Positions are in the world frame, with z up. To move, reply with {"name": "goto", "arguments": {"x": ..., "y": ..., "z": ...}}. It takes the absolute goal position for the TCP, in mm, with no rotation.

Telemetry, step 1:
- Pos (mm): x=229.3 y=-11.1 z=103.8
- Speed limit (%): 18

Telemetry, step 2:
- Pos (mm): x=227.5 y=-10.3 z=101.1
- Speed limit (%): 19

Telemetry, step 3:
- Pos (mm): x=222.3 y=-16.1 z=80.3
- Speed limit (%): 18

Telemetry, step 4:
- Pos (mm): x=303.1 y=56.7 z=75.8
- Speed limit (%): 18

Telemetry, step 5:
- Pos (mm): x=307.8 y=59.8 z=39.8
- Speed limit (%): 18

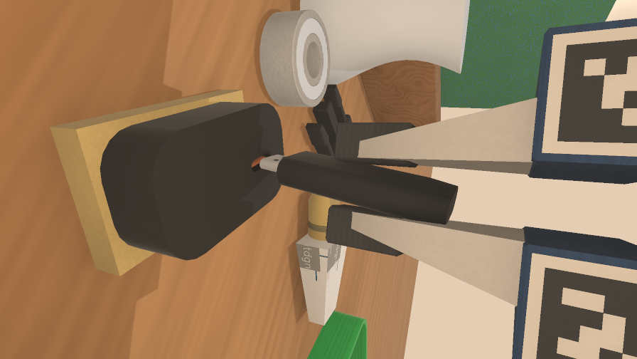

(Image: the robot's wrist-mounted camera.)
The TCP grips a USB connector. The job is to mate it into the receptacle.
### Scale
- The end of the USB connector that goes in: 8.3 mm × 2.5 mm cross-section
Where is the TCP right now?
x=307.8 y=59.8 z=39.8

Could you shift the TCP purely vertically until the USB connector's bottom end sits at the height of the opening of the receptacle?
{"name": "goto", "arguments": {"x": 307.8, "y": 59.8, "z": 38.4}}

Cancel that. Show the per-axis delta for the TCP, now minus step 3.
x=85.5 y=75.9 z=-40.5
